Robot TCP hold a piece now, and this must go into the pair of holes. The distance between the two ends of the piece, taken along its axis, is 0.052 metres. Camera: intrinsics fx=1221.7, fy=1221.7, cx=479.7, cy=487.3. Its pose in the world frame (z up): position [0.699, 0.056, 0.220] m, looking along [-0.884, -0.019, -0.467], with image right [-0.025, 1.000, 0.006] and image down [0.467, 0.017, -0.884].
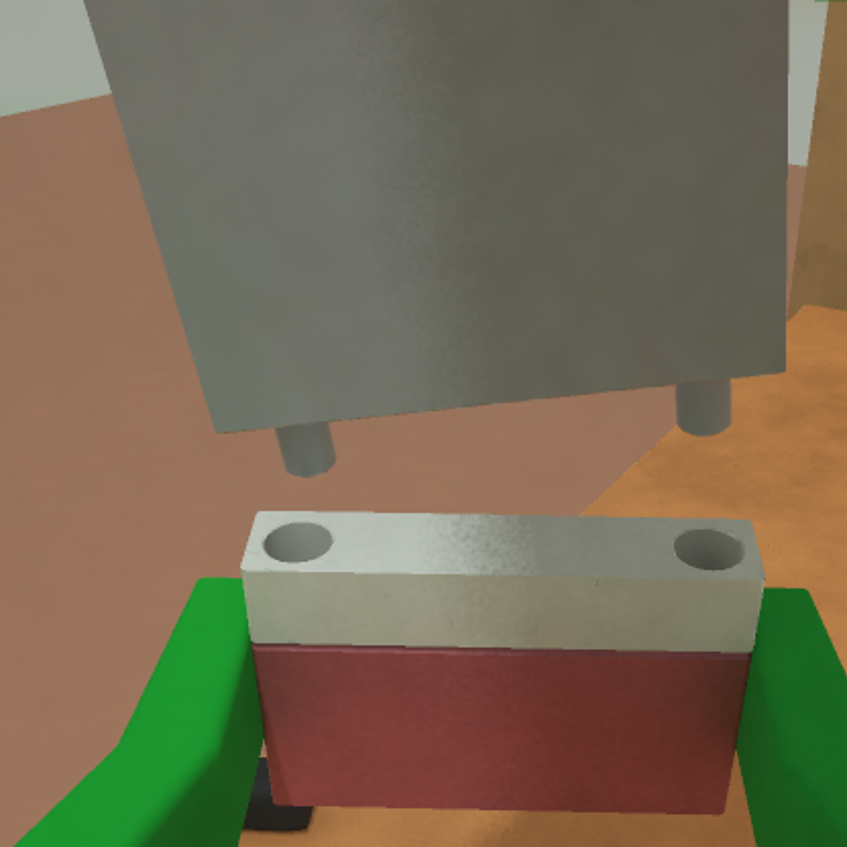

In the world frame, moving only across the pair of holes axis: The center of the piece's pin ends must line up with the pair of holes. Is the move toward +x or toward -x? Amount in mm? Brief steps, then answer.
Move to the right ≈ -0.1 mm, along [0.00, 1.00, 0.00]
Move further from the camera ≈ -8.8 mm, along [-0.99, 0.00, 0.12]
x: -0.1 × 0.0 + -8.8 × -0.99 = 8.7 mm
Final answer: +x, 8.7 mm
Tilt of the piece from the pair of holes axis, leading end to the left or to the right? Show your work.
Leading end at x=505, y=446
30 mm back along its center line: x=460, y=140
If it were straight, that would be at x=510, y=136
The difference has a component of 50.0 px to the left
At about 12.26 px/mm, that's 50.0 / 12.26 = 4.1 mm
Its back end leans asin(4.1 / 30) = 8° that way, so its leading end points to the right
Final answer: Right
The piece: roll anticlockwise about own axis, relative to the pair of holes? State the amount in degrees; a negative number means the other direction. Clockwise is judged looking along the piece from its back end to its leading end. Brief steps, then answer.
Across its leading end, its midline runs from x=287, y=469 to x=731, y=422
Matched to the pair of holes, that would run from x=287, y=467 to x=731, y=423
So it's rolled about 1° anticlockwise
Final answer: 1
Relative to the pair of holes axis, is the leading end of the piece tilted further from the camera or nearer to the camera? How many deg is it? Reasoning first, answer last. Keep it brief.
If it were straight, the piece would be seen about 57° from end-on
It's seen about 57° from end-on
Its back end leans 57 - 57 = 0°
Final answer: 0°
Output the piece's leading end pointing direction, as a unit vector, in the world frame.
[-0.13, 0.14, -0.98]
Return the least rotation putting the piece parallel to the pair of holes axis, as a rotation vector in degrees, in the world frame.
[-8, 0, 1]
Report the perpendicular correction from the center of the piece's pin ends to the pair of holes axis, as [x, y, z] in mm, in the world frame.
[8.7, -0.1, -1.0]
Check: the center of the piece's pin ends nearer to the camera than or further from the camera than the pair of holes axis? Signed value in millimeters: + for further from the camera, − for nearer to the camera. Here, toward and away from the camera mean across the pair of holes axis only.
8.8
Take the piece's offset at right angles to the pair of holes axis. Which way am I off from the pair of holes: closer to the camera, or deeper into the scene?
Deeper into the scene.
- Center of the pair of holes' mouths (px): x=502, y=544
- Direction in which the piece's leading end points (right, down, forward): [0.13, 0.81, 0.57]
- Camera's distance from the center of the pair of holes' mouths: 11.3 cm
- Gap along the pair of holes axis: 5.1 mm
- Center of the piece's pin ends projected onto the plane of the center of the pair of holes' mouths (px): x=504, y=489
